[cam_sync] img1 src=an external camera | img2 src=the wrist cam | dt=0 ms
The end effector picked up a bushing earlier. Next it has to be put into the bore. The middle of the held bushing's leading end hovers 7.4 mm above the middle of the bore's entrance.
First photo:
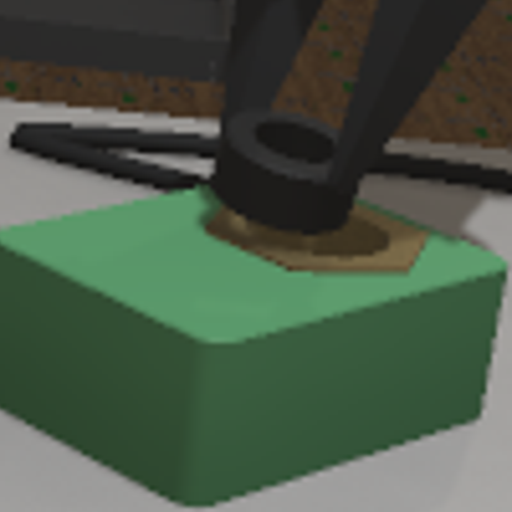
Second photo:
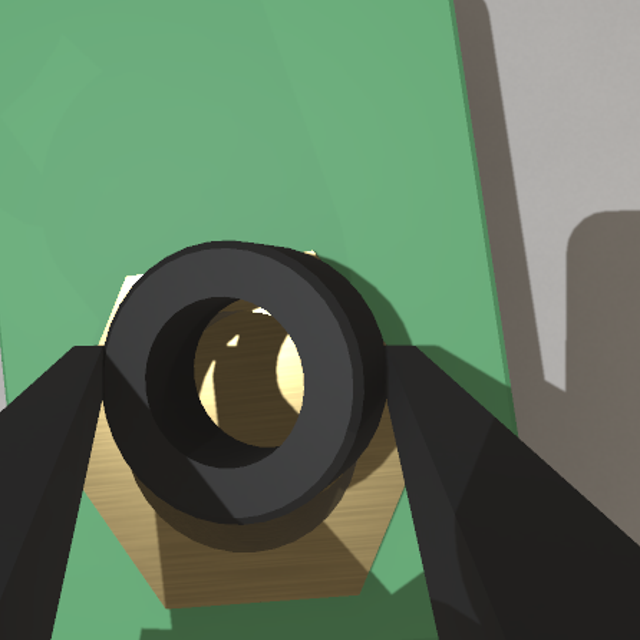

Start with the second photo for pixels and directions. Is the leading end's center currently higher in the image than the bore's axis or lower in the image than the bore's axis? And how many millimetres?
Higher, 8.8 mm
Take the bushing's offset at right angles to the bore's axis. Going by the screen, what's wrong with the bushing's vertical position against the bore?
It's high
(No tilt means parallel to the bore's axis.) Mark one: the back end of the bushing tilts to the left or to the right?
left
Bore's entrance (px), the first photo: (318, 231)
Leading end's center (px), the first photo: (279, 197)
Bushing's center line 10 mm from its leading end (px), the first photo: (291, 158)
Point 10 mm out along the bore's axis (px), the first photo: (324, 189)
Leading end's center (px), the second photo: (263, 371)
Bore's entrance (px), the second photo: (239, 430)
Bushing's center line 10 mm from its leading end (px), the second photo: (235, 378)
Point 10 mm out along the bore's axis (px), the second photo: (224, 442)
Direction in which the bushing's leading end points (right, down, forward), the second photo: [0.35, 0.04, 0.94]
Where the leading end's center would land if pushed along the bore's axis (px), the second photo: (271, 366)
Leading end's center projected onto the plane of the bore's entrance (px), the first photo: (275, 228)
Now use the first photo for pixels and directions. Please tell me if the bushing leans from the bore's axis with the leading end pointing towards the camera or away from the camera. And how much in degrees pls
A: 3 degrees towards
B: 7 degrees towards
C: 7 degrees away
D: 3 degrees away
C
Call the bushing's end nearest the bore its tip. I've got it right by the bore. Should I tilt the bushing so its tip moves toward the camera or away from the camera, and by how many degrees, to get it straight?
Tip toward the camera, 7°
